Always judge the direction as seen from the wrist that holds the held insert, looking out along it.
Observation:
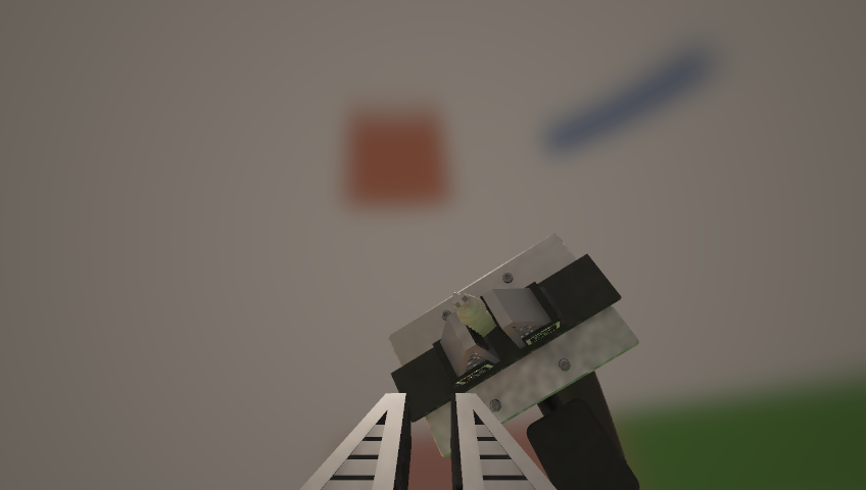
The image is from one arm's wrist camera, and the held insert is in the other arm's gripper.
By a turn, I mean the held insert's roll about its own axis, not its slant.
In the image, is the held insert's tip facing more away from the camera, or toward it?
Toward

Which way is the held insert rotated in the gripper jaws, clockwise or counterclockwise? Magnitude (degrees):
10.1 degrees clockwise
